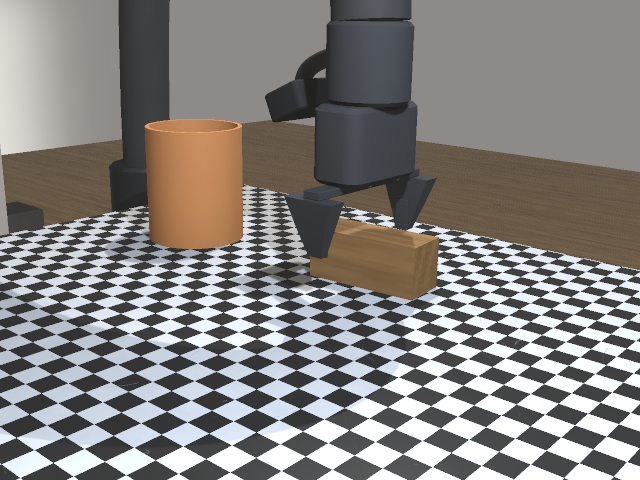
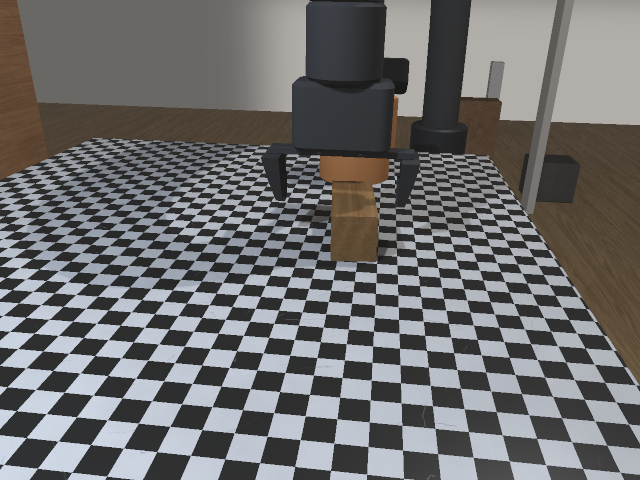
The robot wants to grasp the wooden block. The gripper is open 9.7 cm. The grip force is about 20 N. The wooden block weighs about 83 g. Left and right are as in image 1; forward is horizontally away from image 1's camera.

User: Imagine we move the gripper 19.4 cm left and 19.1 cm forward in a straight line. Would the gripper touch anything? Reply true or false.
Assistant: true
